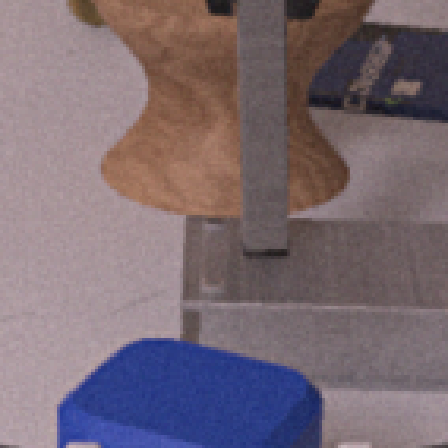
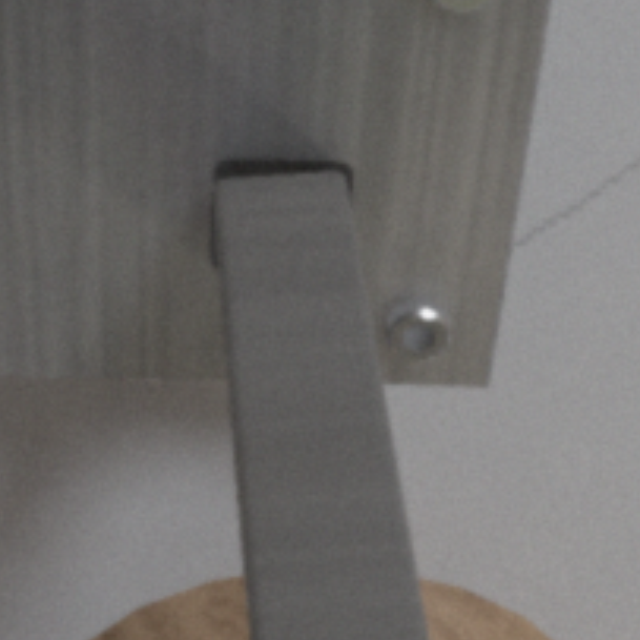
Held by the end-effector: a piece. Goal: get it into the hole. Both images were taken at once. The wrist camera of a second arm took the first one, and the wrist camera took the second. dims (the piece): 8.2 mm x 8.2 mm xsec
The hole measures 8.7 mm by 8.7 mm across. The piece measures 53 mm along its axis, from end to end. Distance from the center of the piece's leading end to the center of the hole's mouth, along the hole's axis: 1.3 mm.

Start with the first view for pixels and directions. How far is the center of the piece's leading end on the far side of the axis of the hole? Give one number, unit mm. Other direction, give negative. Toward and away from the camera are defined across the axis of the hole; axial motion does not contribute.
0.0

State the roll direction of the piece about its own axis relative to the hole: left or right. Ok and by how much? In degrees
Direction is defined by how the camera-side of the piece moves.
right, 5 degrees

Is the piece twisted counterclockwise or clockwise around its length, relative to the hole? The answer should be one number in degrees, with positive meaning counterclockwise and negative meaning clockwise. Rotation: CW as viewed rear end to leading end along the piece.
5
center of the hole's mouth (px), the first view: [265, 246]
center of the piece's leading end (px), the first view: [265, 240]
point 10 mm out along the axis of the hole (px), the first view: [267, 196]
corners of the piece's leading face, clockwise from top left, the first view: [241, 232], [285, 229], [290, 248], [245, 251]
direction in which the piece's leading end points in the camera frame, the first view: [0.03, 0.94, 0.34]
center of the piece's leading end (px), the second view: [280, 229]
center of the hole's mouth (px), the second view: [280, 217]
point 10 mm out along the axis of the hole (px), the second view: [283, 314]
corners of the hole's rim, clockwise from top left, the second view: [213, 158], [355, 162], [344, 274], [209, 271]
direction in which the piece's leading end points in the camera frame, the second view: [-0.12, -0.74, 0.67]
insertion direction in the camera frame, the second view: [-0.06, -0.74, 0.67]
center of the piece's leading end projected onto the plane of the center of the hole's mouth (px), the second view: [280, 217]
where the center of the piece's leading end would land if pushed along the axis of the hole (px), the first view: [265, 246]
